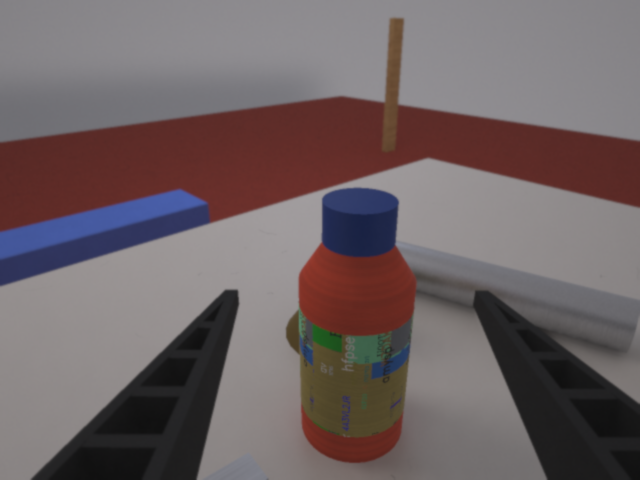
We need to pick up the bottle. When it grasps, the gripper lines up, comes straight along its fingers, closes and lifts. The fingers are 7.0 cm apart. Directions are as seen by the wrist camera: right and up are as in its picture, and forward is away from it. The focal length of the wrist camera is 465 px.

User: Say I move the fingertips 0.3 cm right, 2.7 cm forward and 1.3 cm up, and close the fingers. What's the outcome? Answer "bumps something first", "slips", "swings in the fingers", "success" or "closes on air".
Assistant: slips

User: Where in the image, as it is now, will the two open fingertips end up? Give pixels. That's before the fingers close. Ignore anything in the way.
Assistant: (260, 251) and (456, 252)

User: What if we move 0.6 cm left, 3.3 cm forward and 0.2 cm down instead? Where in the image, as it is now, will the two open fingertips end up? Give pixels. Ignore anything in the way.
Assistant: (237, 290) and (427, 291)

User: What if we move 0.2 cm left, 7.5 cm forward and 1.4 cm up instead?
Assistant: (263, 245) and (416, 246)

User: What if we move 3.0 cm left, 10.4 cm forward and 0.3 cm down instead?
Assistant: (216, 278) and (351, 279)

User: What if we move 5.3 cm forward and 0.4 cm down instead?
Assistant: (261, 291) and (431, 292)

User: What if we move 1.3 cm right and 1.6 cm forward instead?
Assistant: (284, 290) and (495, 291)

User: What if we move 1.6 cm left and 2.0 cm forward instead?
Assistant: (201, 291) and (407, 291)

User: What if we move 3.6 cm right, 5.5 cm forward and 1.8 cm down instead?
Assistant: (348, 323) and (517, 324)
